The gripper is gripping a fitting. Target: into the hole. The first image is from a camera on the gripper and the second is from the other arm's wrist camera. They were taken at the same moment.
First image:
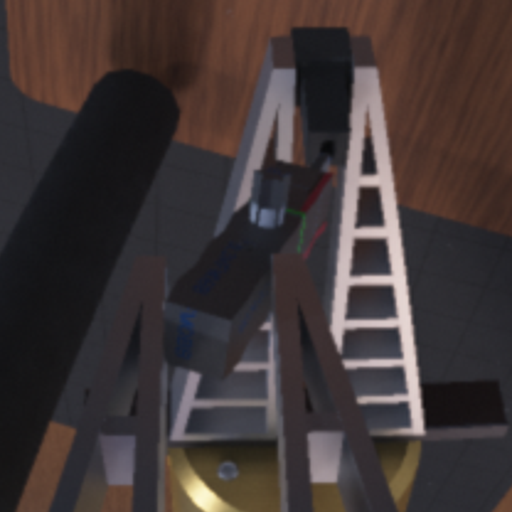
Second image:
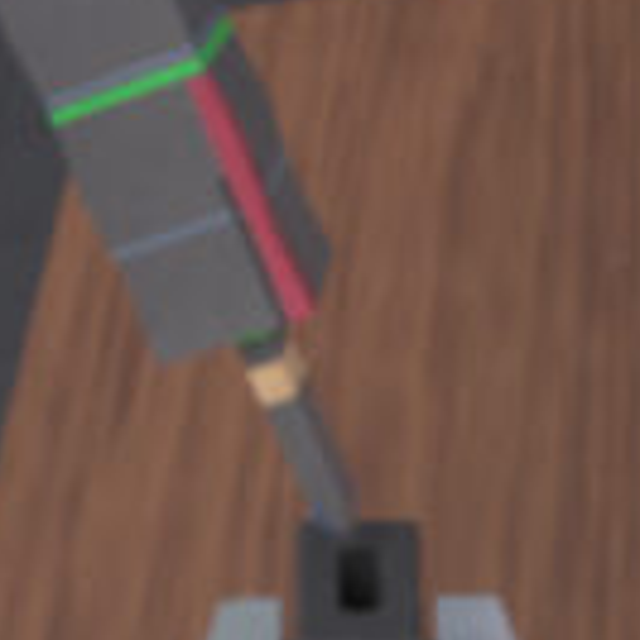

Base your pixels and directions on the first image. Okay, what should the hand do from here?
Swing the fitting's tail end 17° right and 30° away from the camera, pivoting on its leading end. Twist it 2° counterclockwise, as seen from its tail end. Move the fitting 1 mm away from the camera. Then push it straight in.
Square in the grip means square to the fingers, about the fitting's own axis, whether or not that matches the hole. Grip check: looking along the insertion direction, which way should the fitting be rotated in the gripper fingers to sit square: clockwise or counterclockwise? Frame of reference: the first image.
Counterclockwise
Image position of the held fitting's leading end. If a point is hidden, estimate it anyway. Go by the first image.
(326, 160)
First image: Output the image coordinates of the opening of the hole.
(328, 150)
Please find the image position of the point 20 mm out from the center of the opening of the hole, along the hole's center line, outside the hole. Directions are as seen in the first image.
(337, 246)
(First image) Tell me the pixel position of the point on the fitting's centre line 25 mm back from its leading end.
(280, 223)
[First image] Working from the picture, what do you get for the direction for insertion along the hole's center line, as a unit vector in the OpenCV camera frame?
[0.00, -0.74, 0.67]
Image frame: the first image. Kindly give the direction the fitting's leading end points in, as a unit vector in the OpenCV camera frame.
[0.36, -0.34, 0.87]
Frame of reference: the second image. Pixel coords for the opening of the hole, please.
(358, 579)
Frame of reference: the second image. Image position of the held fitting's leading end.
(346, 526)
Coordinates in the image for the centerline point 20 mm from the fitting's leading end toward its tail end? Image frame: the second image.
(208, 215)
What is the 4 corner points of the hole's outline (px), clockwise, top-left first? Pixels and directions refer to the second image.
(336, 547), (380, 547), (382, 612), (336, 613)
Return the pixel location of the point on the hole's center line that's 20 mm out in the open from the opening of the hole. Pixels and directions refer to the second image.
(354, 348)
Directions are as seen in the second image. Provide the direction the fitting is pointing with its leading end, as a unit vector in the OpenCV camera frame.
[0.38, 0.87, 0.33]
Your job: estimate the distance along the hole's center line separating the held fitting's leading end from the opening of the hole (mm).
3 mm
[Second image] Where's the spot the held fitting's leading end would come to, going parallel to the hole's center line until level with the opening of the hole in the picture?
(346, 561)
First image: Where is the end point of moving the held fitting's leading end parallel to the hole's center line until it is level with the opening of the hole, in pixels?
(324, 144)
